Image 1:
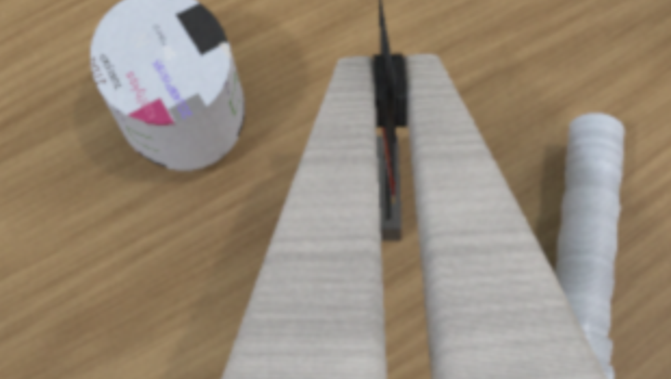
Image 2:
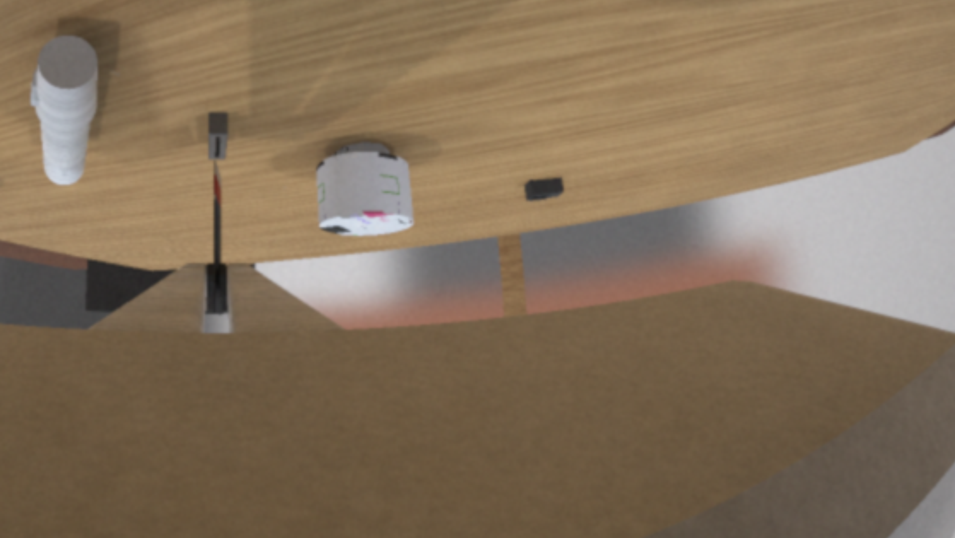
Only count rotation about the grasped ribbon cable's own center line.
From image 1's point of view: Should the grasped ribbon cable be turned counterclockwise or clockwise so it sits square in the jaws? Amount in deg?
clockwise, 5.2 degrees
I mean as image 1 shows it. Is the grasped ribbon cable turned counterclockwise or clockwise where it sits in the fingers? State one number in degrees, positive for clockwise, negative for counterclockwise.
-5.2
